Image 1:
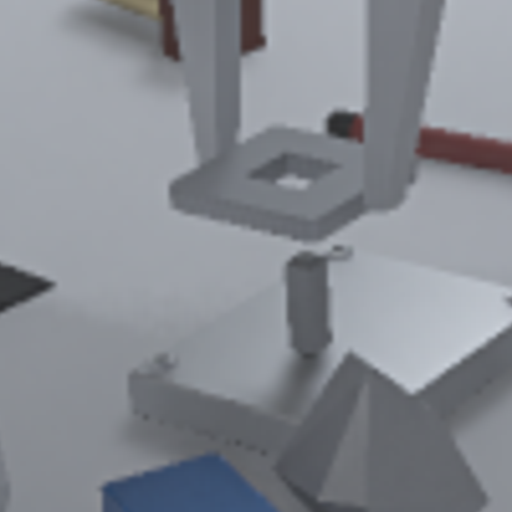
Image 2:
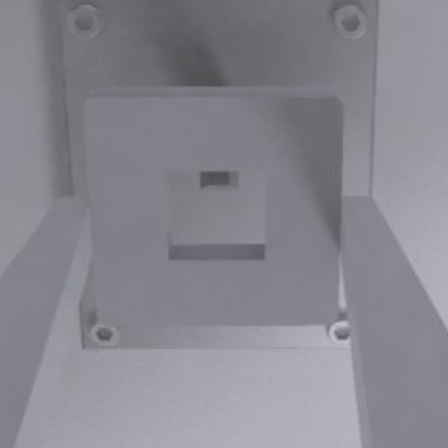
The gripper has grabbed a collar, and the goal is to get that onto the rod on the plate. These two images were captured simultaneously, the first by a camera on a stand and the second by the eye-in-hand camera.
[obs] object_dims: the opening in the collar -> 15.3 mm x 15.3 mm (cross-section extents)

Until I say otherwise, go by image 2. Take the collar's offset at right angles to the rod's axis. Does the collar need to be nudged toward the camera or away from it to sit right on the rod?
Away from it
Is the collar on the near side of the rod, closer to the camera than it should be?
Yes
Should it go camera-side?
No.
